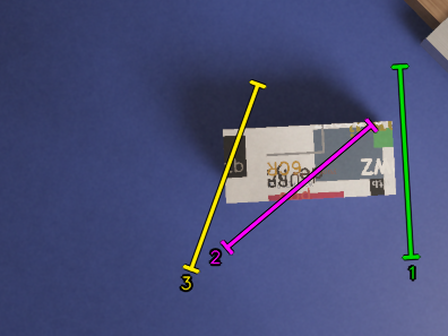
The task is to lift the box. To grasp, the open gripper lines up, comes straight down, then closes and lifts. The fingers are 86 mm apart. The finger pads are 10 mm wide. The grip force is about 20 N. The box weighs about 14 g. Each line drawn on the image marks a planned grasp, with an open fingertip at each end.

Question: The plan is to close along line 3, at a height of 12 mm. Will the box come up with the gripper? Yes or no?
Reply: No
